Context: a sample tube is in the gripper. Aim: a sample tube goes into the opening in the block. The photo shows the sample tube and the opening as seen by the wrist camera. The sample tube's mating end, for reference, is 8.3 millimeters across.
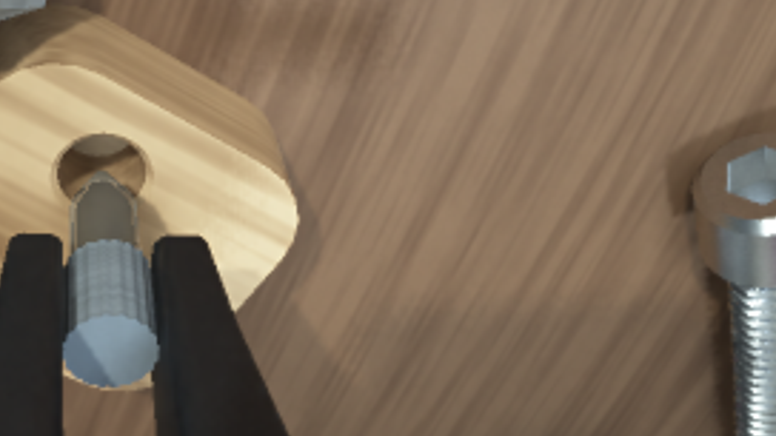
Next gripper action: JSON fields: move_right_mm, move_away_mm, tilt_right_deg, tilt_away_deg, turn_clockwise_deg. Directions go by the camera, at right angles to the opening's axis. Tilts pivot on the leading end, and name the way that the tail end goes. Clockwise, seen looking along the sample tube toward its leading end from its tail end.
{"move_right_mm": 0.0, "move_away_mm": 0.9, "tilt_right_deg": 0, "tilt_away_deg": 0, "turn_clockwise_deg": 0}

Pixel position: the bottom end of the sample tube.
(101, 177)

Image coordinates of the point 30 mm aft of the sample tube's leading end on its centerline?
(109, 324)

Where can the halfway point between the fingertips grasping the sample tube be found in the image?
(106, 279)

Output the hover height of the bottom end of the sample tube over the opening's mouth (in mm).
1.2 mm

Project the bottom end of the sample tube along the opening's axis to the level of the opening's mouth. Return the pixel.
(101, 171)

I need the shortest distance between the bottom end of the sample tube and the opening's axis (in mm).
0.9 mm

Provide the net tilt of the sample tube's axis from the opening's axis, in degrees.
0°
